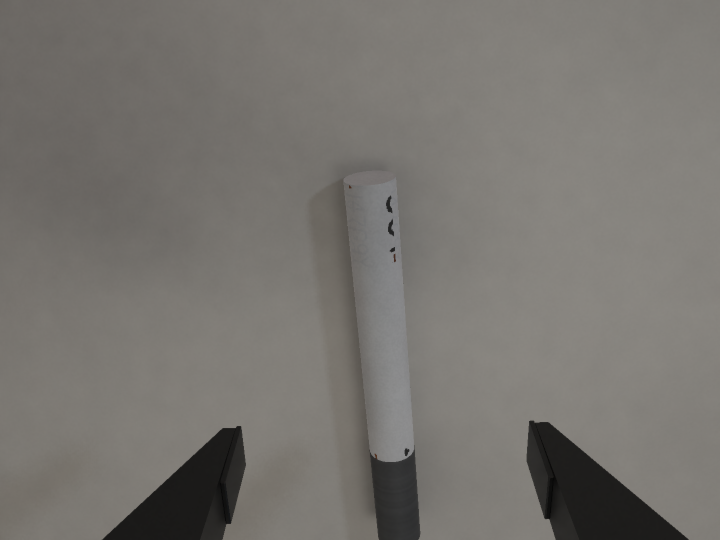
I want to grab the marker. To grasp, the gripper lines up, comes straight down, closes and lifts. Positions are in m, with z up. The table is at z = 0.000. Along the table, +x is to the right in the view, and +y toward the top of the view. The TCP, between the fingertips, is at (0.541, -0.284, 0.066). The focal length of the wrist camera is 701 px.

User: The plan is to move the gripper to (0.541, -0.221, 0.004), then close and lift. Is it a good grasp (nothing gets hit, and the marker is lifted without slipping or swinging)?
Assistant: No
